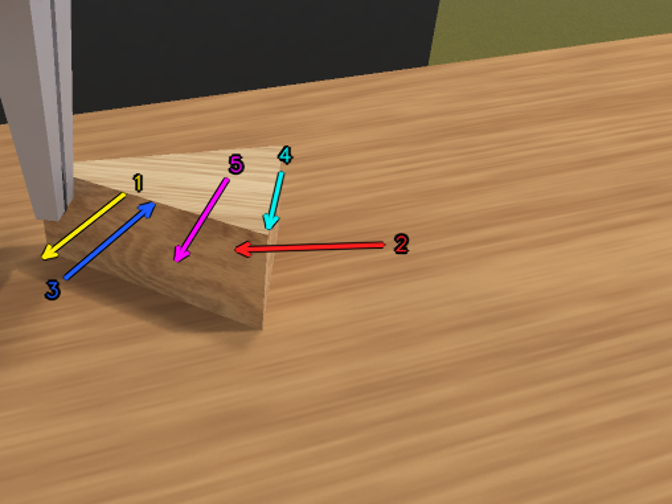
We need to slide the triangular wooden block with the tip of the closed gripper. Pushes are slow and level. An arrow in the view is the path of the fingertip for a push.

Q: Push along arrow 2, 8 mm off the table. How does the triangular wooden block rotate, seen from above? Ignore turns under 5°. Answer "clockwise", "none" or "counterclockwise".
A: none
